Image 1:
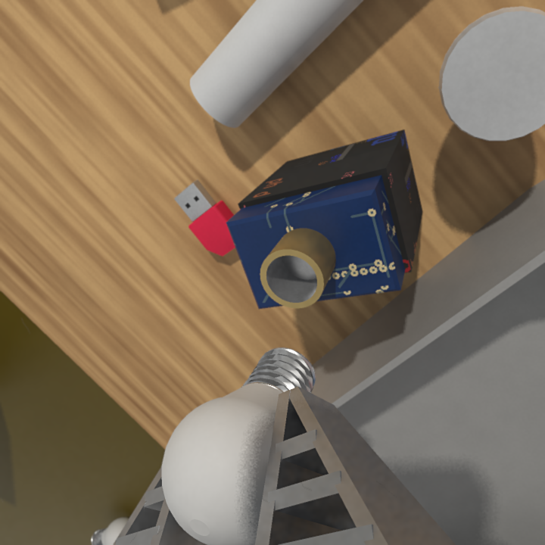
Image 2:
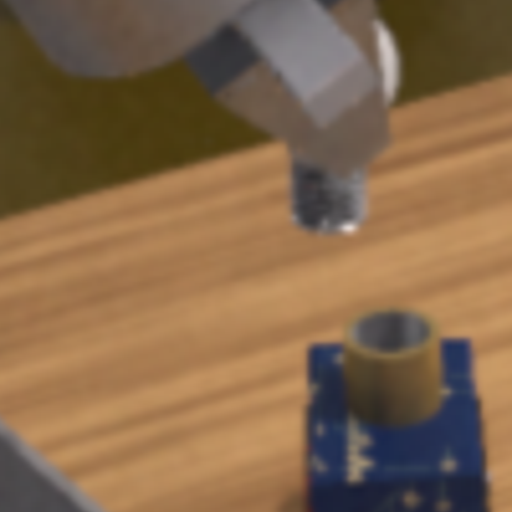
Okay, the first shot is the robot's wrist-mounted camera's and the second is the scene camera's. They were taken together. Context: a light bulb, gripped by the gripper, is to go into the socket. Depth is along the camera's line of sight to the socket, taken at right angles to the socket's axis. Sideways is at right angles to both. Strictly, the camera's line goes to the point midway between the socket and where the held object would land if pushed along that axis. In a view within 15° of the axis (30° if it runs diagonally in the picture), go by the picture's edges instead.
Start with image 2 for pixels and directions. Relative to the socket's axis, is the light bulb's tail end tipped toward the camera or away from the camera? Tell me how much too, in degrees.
away, 1.7 degrees
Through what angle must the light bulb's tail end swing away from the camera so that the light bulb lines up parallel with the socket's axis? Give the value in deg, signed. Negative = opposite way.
-1.7
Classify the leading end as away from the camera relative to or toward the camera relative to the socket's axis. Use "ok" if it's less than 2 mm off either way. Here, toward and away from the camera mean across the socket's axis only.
toward
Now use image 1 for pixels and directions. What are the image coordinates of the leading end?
(288, 371)
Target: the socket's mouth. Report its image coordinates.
(291, 279)
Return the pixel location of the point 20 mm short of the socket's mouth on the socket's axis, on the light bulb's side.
(262, 325)
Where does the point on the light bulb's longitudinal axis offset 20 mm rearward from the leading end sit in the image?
(247, 442)
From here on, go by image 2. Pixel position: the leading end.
(328, 217)
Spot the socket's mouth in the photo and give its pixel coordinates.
(391, 331)
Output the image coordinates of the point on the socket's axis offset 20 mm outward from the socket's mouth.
(386, 222)
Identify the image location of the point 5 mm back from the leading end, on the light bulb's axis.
(328, 189)
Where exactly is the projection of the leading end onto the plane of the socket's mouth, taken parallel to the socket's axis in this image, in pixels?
(335, 347)
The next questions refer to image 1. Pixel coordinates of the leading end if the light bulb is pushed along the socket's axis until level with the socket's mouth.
(317, 310)
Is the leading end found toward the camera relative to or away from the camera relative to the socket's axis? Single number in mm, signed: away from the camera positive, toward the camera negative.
4.0
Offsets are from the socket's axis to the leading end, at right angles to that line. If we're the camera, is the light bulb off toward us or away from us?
away from us
